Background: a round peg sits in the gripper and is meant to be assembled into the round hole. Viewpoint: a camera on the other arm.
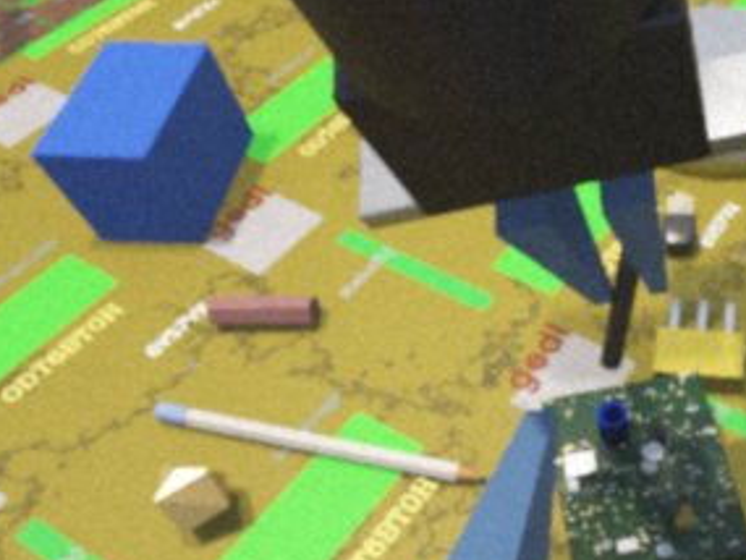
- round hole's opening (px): x=612, y=413
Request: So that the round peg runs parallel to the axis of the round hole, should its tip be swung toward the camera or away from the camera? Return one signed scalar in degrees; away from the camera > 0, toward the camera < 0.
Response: 12
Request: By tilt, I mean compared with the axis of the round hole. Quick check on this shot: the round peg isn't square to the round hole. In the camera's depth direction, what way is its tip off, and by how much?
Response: Toward the camera, 12°
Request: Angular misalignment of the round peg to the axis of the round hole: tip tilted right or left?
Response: left
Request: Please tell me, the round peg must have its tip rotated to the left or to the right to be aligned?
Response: To the right.
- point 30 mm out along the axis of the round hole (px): x=608, y=363
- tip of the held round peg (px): x=610, y=363
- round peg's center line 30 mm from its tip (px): x=625, y=287
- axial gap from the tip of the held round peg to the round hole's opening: 27.3 mm
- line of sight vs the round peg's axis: 50 degrees
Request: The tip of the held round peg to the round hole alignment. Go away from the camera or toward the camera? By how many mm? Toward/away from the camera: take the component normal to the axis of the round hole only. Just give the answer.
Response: toward, 2.0 mm
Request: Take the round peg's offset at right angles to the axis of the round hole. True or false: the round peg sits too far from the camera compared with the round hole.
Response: True
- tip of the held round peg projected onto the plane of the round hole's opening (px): x=614, y=408
